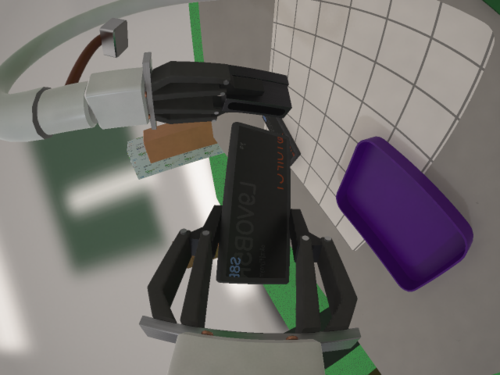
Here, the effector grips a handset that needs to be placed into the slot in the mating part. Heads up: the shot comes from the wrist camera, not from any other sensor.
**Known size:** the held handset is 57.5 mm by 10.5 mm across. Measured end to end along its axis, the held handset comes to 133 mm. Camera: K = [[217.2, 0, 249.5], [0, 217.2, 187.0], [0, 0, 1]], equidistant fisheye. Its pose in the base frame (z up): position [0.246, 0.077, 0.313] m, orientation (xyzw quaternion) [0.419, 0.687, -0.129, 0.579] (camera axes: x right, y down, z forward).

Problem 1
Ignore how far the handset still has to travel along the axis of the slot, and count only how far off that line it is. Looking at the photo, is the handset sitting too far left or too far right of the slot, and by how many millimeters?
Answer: Too far right, 1.6 mm
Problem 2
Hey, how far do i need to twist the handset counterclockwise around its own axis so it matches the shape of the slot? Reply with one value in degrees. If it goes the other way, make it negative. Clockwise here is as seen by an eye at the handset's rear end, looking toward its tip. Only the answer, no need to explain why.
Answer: +4
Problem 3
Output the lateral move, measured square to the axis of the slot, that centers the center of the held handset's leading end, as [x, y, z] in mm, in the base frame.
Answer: [0.2, -0.7, 1.5]
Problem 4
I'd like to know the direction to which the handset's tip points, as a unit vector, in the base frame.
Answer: [-0.43, -0.79, -0.45]
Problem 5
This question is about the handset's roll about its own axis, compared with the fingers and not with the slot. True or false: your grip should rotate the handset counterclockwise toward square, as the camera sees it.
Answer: True
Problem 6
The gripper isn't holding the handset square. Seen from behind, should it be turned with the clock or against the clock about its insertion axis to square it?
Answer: It should be turned against the clock.
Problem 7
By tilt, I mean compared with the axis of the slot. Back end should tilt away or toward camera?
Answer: away
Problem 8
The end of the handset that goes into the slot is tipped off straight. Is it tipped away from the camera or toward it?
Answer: away
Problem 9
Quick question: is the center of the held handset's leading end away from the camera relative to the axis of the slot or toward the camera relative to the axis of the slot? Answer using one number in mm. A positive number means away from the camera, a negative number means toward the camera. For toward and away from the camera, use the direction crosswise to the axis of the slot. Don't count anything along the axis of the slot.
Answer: -0.1
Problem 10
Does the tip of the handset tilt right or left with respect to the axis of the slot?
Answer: Right
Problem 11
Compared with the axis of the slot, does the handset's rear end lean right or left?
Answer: Left
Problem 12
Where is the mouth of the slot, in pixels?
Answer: [257, 109]
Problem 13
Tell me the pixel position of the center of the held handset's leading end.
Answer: [261, 131]
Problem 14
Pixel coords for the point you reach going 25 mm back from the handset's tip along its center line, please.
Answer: [260, 154]
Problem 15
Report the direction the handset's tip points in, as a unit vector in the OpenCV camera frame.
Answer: [0.06, -0.93, 0.36]
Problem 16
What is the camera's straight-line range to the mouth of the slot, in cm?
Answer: 21.9 cm
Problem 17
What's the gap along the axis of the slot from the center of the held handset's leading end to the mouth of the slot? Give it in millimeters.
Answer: 25.9 mm
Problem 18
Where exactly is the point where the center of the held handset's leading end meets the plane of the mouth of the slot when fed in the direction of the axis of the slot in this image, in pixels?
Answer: [259, 108]
